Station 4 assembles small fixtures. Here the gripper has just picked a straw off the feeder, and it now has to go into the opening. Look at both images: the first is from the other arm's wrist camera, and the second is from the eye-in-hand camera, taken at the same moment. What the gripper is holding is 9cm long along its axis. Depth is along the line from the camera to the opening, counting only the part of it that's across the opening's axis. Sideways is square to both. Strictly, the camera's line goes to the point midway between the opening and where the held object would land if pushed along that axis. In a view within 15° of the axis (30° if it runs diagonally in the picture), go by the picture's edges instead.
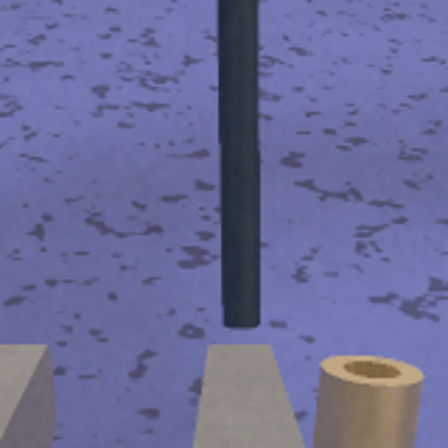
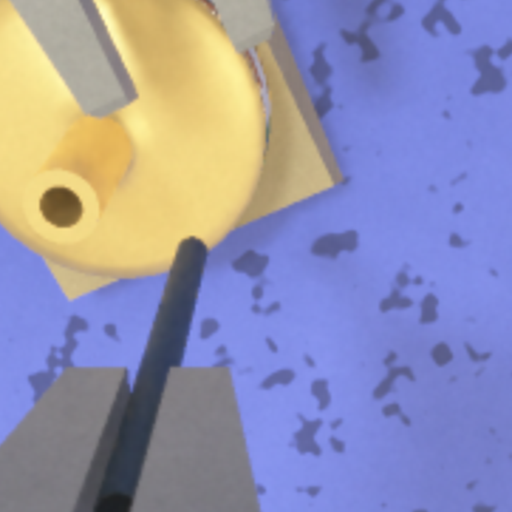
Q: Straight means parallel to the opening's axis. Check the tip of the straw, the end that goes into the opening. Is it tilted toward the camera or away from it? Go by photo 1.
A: Away from it
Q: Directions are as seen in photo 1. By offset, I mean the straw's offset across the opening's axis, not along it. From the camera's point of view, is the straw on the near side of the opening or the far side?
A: The far side.
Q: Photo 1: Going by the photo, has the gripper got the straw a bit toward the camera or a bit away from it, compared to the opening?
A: A bit away from the camera, 15 mm.
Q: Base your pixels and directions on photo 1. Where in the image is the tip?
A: (241, 323)
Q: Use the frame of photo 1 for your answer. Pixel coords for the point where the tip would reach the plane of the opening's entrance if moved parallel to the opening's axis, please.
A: (241, 326)
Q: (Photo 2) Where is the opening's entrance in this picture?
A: (61, 207)
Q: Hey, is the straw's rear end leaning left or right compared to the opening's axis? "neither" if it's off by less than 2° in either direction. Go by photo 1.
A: left
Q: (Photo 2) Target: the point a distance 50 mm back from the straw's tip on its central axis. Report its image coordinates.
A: (161, 361)
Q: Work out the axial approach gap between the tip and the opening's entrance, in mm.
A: 0 mm
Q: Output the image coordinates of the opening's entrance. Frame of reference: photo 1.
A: (372, 369)
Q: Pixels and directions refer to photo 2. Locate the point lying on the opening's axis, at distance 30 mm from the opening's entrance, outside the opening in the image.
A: (14, 280)
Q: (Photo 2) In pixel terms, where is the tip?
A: (192, 251)
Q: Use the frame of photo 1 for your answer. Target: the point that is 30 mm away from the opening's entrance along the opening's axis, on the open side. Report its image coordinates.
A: (401, 127)
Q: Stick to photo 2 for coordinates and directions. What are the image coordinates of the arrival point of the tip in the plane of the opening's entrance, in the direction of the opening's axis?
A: (192, 250)
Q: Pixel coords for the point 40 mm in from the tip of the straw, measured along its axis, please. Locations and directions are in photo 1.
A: (238, 19)
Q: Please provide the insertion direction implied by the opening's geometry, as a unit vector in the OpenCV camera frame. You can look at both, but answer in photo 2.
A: [0.05, -0.51, 0.86]
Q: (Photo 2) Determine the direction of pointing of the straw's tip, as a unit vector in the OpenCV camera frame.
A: [0.00, -0.41, 0.91]
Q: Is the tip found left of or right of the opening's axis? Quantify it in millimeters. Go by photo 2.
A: right, 23 mm
